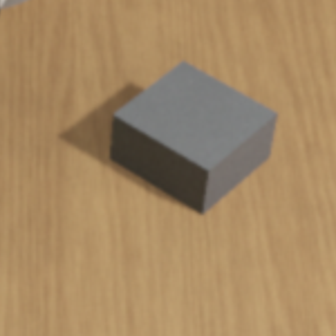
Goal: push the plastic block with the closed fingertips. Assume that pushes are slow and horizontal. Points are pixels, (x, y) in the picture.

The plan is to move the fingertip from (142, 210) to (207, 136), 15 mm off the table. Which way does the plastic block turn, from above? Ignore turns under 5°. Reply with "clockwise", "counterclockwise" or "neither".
counterclockwise
